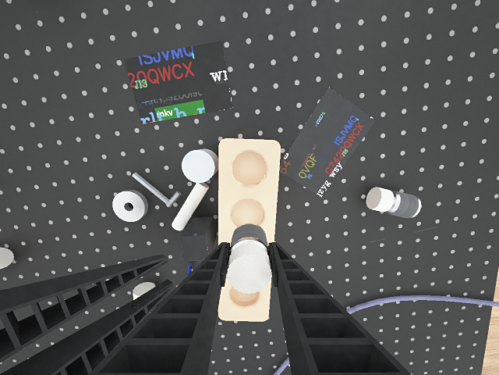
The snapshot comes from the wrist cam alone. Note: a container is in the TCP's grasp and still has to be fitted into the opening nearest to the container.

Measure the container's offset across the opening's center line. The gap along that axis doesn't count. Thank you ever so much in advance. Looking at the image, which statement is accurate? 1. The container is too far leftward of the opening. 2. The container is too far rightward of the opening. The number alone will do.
2
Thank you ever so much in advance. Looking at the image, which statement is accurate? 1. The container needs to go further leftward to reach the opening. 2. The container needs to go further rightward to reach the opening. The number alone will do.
1
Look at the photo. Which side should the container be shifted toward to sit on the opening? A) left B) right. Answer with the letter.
A
